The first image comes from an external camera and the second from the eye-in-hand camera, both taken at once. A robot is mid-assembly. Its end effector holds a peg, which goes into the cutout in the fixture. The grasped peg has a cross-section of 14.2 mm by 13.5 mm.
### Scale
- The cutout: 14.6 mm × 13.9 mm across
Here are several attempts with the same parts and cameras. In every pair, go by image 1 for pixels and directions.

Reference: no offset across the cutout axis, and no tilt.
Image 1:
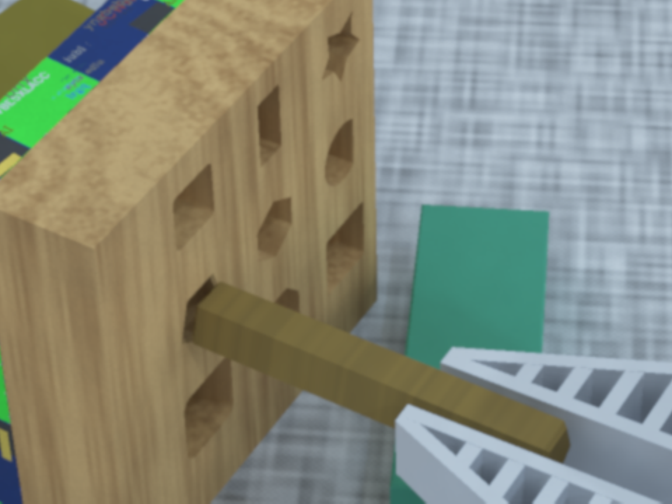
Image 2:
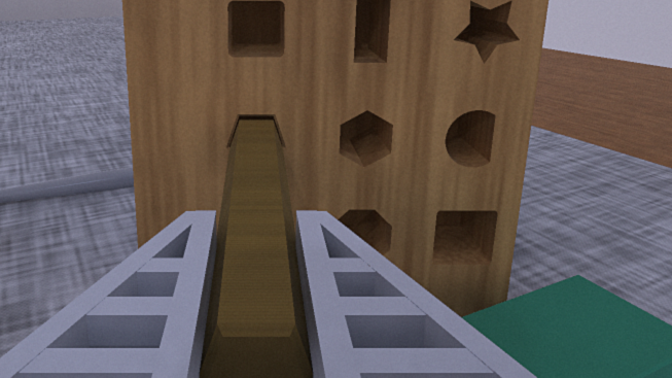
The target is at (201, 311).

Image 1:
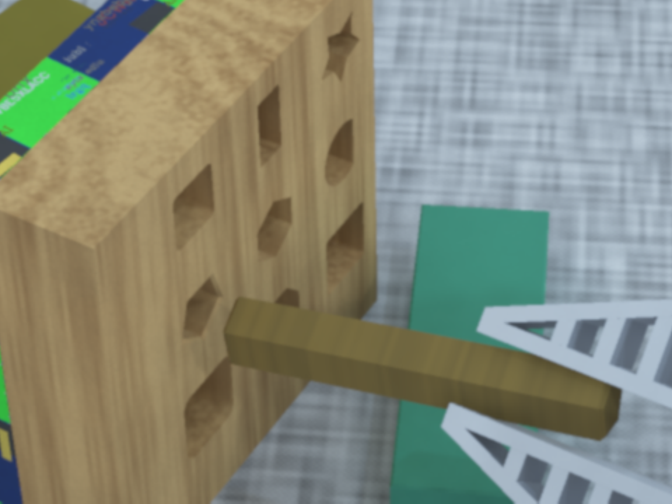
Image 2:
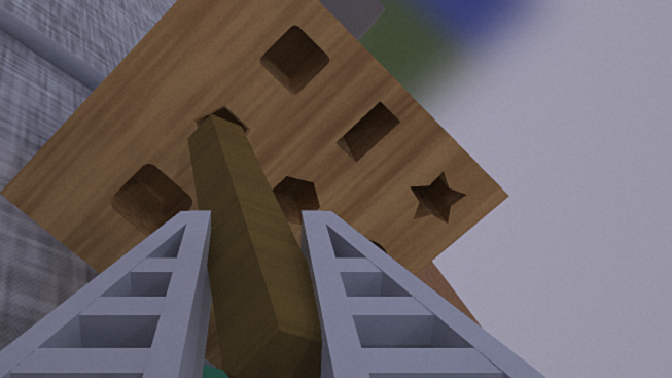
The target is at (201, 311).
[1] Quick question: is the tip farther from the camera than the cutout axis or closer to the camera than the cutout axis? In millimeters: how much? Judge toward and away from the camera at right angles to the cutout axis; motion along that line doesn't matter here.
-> Closer, 2 mm
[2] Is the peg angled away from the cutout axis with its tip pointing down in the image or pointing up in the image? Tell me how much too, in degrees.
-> Down, 10.1°
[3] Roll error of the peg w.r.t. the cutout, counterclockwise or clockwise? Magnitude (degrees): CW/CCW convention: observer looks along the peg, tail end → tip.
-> Counterclockwise, 18.8°
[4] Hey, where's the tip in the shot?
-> (235, 328)

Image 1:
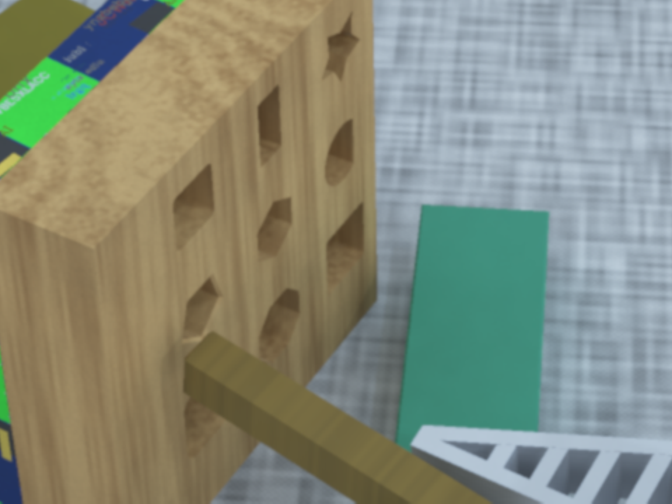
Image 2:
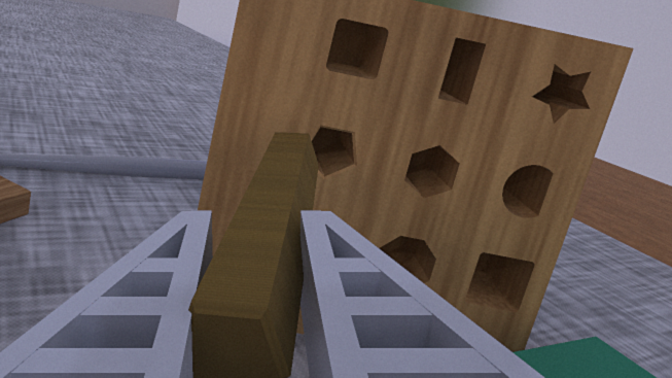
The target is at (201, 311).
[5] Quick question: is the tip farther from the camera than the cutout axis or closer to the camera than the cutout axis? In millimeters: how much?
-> Closer, 7 mm
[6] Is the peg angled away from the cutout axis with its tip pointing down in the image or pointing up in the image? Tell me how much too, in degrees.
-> Up, 7.8°
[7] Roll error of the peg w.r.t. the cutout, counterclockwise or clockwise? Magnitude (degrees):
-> Counterclockwise, 11.9°
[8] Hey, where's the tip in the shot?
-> (200, 360)
